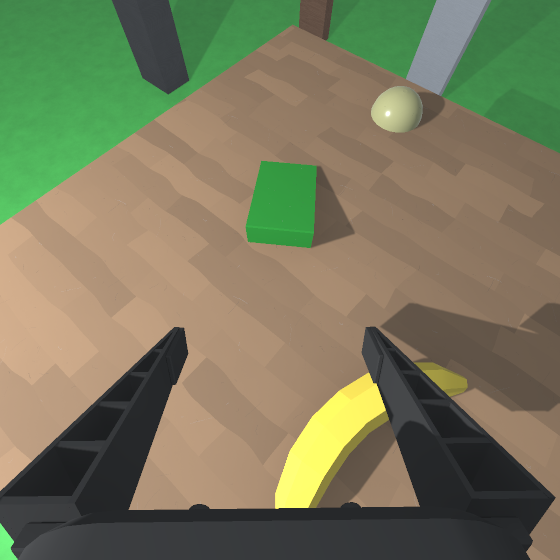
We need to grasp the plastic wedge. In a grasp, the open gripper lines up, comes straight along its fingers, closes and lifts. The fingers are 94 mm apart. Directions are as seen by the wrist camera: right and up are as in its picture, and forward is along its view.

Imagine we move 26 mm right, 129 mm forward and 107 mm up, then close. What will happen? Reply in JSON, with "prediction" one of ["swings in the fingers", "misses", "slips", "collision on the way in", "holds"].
{"prediction": "collision on the way in"}
